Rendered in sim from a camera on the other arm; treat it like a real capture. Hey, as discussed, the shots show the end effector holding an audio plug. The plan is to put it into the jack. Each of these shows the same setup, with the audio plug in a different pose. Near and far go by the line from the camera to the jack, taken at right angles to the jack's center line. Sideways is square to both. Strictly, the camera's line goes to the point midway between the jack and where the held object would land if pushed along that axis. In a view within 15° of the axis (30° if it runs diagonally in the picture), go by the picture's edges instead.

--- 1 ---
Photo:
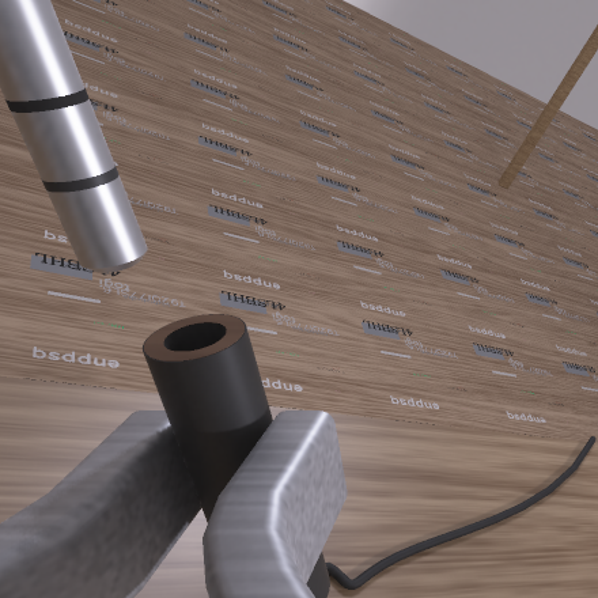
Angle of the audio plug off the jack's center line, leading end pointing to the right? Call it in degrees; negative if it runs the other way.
2
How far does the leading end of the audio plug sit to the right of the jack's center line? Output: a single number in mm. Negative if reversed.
-4.8

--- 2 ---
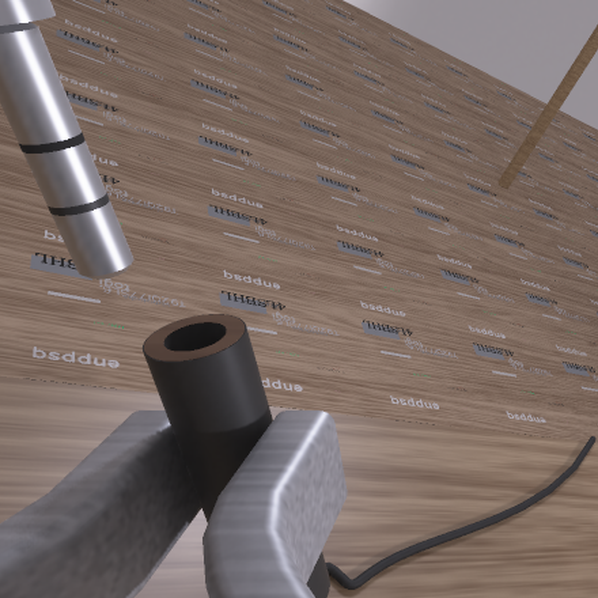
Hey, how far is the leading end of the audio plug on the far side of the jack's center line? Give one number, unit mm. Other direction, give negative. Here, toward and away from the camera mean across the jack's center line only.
21.2
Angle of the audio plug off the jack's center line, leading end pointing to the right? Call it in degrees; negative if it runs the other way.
2
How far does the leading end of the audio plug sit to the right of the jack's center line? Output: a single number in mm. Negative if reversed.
-6.3

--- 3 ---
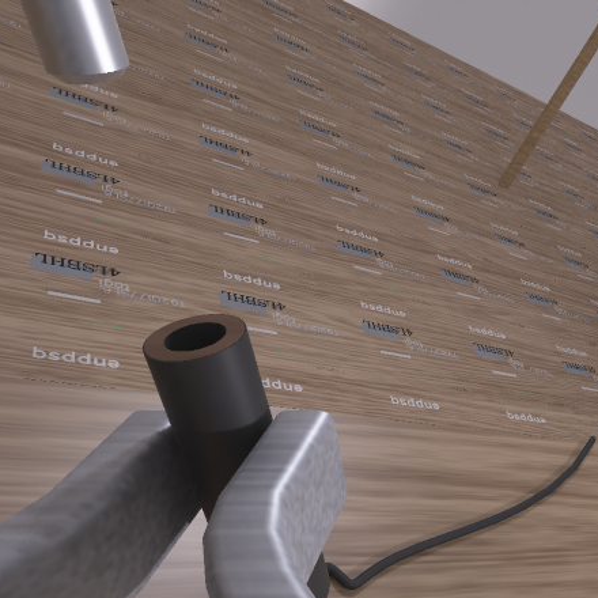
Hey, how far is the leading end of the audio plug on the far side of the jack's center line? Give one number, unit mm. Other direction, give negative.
-4.3
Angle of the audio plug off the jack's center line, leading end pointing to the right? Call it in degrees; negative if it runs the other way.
0
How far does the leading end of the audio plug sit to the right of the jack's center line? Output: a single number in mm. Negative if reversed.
-1.4

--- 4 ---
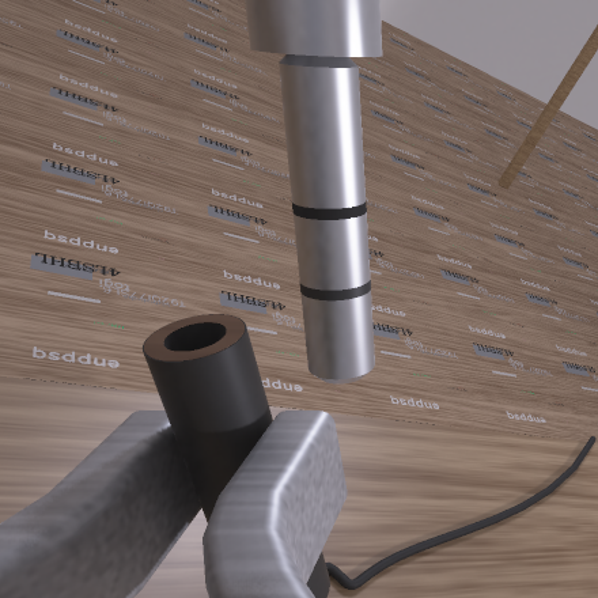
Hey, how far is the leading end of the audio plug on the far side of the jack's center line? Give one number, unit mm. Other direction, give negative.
-18.7
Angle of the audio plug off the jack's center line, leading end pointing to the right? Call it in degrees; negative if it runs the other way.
-7
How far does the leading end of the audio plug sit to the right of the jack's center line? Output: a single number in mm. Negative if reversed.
12.9

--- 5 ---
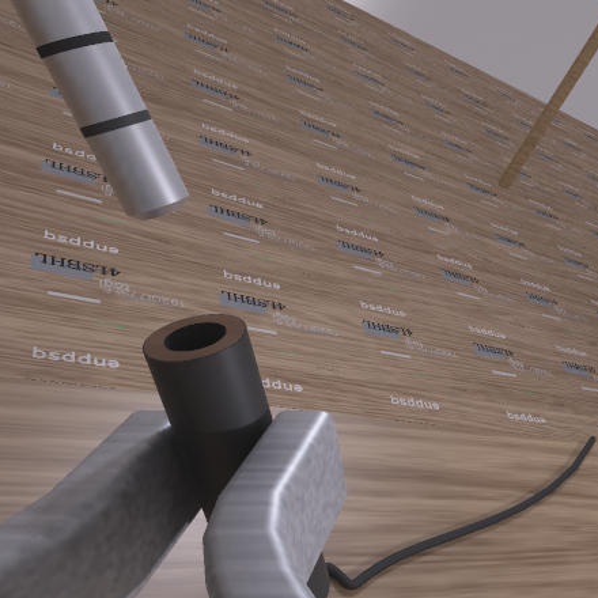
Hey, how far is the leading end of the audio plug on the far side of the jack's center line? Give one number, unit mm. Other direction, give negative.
1.8
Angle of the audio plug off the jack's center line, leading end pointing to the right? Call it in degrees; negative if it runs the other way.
9
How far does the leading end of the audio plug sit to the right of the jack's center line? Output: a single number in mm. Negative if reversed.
0.7
